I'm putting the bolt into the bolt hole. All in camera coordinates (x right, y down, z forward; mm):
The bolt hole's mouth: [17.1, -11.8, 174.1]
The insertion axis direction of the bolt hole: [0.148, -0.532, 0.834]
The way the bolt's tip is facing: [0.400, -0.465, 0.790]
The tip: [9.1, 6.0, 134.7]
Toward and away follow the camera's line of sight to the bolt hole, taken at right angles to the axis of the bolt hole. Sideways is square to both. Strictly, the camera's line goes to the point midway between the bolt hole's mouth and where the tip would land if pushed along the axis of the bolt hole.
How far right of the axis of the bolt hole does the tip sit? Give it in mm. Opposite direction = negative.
-2

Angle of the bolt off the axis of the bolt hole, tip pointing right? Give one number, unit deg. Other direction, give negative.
15.2

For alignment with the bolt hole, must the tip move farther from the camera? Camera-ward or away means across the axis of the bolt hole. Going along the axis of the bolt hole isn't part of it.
yes

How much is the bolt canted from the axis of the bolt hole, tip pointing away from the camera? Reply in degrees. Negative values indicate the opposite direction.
0.7
